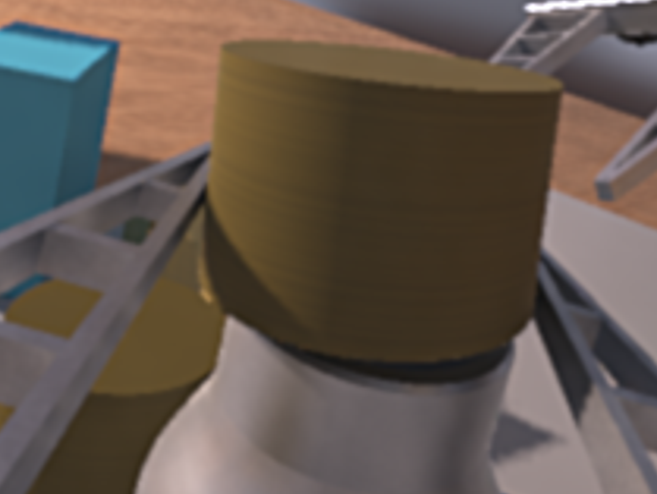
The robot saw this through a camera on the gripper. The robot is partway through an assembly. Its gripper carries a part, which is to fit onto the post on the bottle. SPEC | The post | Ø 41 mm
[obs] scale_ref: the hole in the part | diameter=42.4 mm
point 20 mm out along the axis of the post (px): (409, 170)
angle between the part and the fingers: 93 degrees

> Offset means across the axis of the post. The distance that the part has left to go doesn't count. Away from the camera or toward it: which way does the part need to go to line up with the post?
away

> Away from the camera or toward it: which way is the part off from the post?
toward
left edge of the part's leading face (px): (207, 257)

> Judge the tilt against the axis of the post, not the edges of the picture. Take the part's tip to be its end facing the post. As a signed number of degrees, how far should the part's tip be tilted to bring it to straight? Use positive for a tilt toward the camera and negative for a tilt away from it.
-3°

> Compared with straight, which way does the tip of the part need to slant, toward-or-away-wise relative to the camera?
Away from the camera
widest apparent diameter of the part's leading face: 335 px
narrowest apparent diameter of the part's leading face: 131 px
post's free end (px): (377, 300)
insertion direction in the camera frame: [-0.22, 0.96, 0.16]
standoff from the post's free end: 3.2 mm
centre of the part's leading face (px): (366, 280)
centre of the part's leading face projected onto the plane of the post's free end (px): (361, 301)
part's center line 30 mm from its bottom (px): (390, 72)

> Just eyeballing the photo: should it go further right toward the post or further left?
It should go further right.

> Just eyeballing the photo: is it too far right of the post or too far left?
It's too far left.
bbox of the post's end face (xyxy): [242, 239, 510, 384]

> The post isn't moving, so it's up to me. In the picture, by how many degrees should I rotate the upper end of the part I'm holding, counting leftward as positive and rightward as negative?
-7°
